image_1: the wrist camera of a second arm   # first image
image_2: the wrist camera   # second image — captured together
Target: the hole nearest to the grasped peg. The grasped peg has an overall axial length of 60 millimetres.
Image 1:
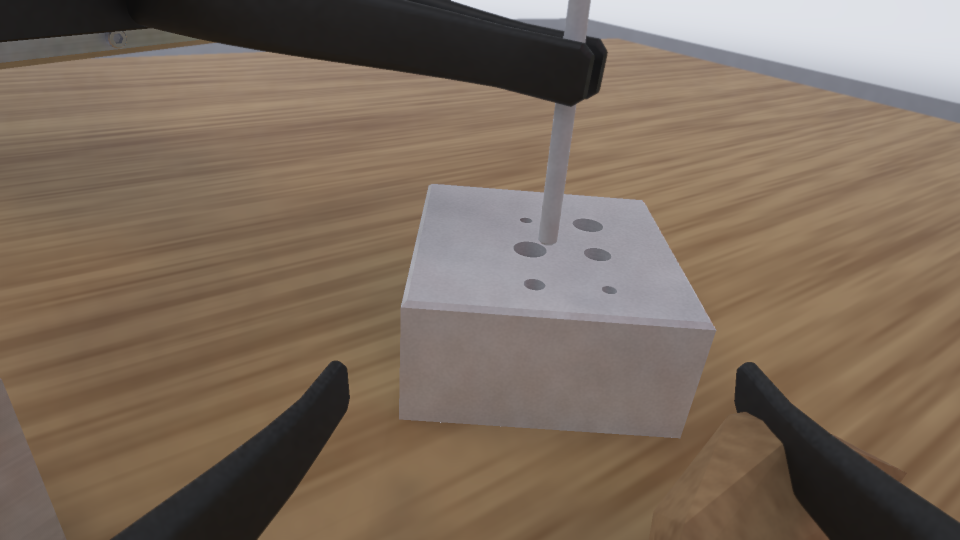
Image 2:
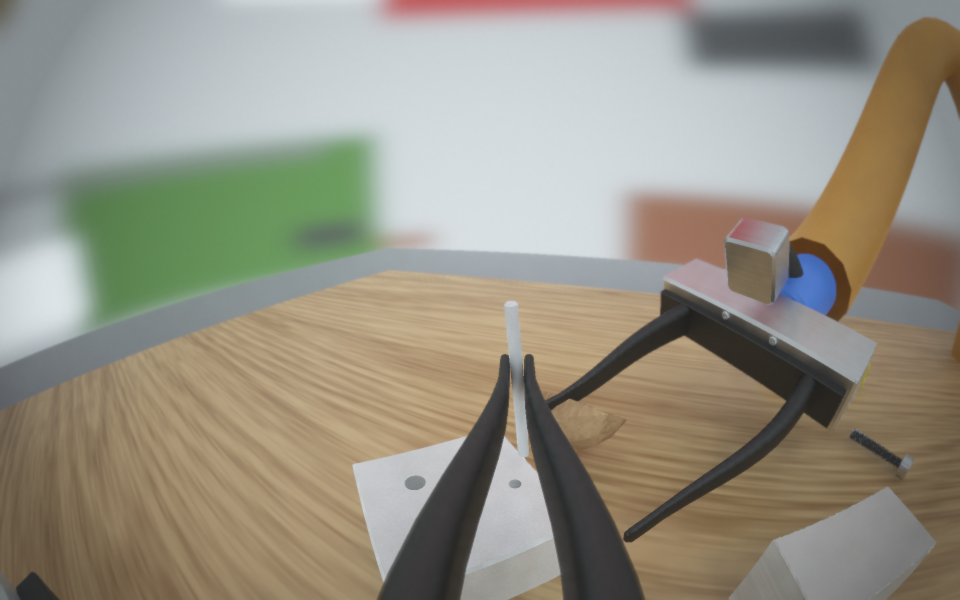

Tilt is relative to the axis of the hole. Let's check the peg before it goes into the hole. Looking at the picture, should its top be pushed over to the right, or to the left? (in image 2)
Right

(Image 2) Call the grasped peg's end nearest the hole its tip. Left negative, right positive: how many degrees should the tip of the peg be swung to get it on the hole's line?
-4°

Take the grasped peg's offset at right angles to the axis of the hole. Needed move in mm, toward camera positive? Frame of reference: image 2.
2.8 mm

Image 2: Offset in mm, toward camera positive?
-2.8 mm

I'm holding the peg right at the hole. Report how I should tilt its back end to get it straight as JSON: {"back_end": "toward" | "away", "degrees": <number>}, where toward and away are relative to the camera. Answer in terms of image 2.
{"back_end": "away", "degrees": 3}

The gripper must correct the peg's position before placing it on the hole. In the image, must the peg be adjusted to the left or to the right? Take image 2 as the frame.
To the left

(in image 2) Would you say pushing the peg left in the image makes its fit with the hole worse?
No
